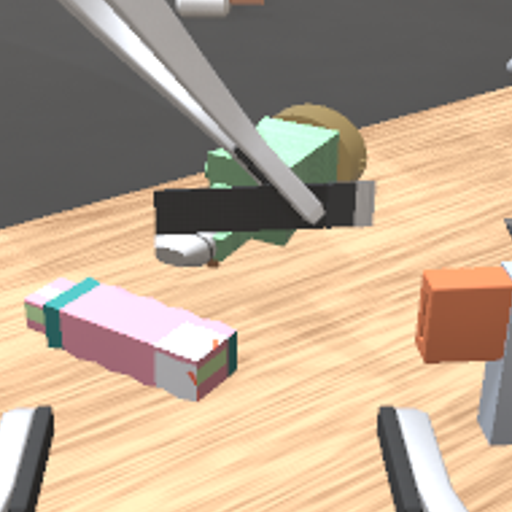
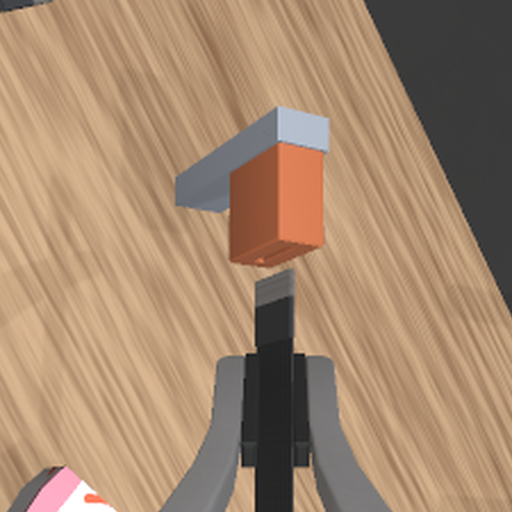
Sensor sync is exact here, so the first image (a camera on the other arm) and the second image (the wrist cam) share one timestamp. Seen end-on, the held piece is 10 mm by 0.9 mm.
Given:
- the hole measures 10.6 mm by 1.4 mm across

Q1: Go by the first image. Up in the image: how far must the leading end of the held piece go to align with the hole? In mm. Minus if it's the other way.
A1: -23.9
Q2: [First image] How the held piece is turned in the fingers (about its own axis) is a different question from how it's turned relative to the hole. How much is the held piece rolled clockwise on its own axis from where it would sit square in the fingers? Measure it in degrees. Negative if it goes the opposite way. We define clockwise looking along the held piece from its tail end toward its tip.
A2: +31
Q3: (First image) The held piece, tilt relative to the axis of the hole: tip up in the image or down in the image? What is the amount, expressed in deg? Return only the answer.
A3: 0 deg
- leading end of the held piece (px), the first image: [374, 203]
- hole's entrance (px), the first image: [423, 317]
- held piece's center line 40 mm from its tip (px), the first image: [181, 211]
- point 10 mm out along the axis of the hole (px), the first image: [376, 319]
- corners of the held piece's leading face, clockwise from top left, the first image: [375, 180], [376, 182], [372, 226], [372, 224]
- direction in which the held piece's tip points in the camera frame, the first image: [1.00, -0.05, 0.06]
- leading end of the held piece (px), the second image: [274, 275]
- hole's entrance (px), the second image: [274, 255]
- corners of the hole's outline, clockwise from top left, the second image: [256, 261], [287, 247], [294, 248], [263, 262]
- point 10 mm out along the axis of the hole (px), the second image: [274, 311]
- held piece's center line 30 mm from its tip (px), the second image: [273, 481]
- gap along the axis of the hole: 9.5 mm
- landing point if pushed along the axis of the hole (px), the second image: [274, 213]
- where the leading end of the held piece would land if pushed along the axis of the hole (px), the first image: [419, 202]
